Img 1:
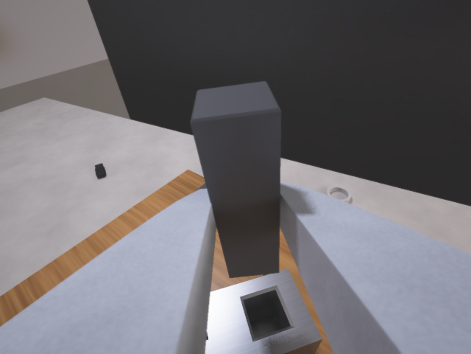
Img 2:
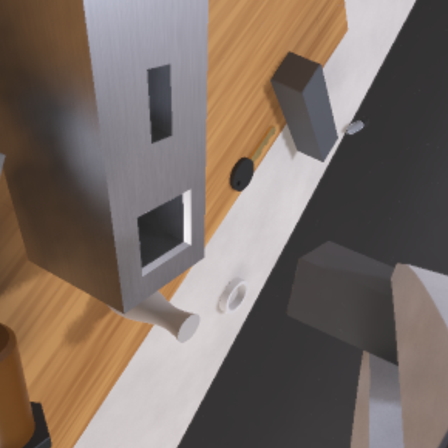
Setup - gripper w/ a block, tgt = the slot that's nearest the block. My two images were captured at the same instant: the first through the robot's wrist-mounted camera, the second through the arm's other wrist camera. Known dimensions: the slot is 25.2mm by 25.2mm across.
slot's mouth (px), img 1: (265, 311)
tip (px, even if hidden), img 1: (251, 254)
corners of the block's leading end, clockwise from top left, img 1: (229, 238), (269, 234), (277, 272), (231, 277)
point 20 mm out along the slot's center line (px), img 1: (266, 298)
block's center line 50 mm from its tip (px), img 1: (243, 183)
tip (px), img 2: (307, 276)
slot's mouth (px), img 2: (166, 232)
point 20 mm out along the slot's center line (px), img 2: (206, 253)
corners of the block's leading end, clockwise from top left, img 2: (298, 258), (326, 242), (314, 291), (286, 312)
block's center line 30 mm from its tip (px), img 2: (376, 306)
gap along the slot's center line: 62.8 mm
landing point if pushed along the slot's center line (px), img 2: (177, 211)
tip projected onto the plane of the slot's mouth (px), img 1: (252, 305)
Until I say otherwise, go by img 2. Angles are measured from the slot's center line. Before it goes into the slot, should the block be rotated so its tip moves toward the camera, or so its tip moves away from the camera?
It should be rotated so its tip moves toward the camera.
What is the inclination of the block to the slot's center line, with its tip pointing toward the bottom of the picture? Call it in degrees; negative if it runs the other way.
3
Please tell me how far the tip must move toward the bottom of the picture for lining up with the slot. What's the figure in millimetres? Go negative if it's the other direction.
9.9
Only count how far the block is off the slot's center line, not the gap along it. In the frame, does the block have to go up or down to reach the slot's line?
It has to go down in the frame.
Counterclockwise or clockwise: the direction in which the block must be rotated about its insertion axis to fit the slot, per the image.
counterclockwise
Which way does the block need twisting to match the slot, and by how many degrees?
Counterclockwise, 13°
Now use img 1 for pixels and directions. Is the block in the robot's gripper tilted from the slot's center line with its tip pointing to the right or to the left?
right
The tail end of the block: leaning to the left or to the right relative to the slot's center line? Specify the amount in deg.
left, 3 degrees
